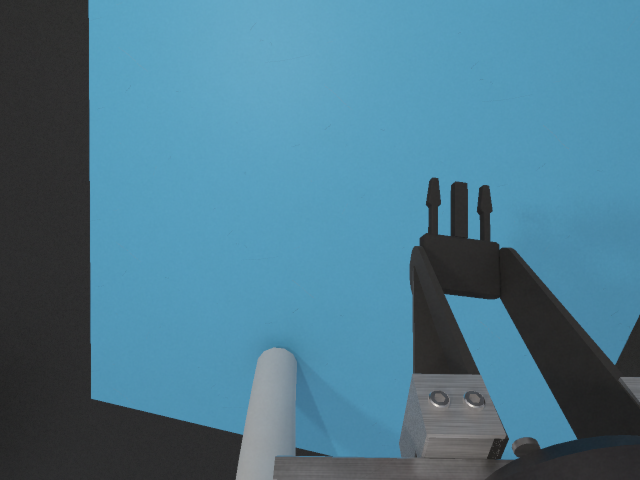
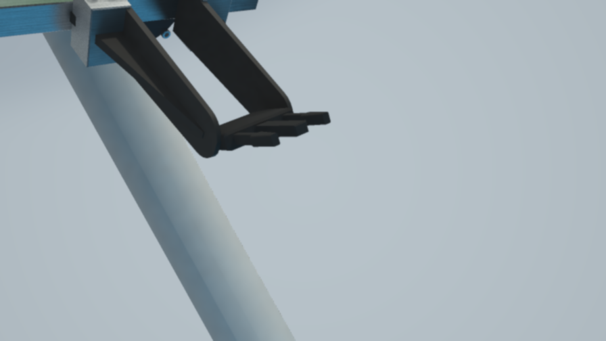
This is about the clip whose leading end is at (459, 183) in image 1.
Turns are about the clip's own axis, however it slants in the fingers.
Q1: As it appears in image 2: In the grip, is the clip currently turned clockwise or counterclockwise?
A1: Counterclockwise
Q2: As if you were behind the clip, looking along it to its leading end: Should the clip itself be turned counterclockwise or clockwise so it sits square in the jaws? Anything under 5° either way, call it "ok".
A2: Counterclockwise
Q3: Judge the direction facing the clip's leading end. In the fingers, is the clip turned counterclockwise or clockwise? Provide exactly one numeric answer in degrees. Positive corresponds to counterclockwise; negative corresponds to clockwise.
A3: 6
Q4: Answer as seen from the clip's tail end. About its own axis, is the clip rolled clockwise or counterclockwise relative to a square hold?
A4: Clockwise
